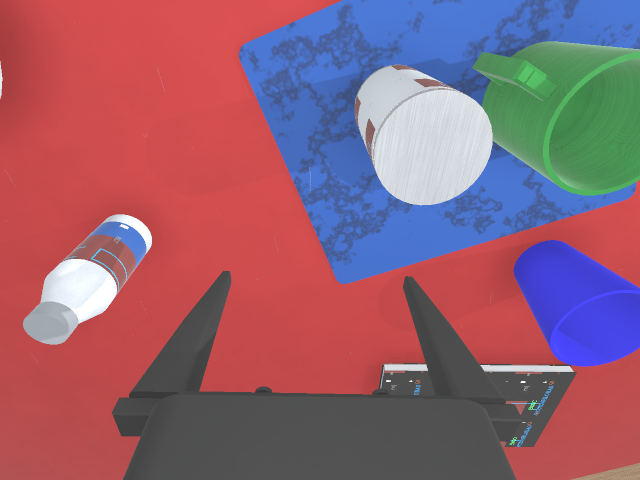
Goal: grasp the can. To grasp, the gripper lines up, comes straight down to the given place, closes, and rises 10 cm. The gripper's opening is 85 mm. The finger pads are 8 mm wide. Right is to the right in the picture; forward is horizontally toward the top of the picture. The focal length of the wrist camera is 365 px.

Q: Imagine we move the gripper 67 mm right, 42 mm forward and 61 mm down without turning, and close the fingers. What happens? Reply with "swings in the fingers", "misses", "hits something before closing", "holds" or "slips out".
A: holds

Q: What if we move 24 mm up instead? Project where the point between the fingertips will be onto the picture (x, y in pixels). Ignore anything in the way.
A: (318, 313)

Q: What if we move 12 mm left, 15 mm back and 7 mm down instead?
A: (294, 294)
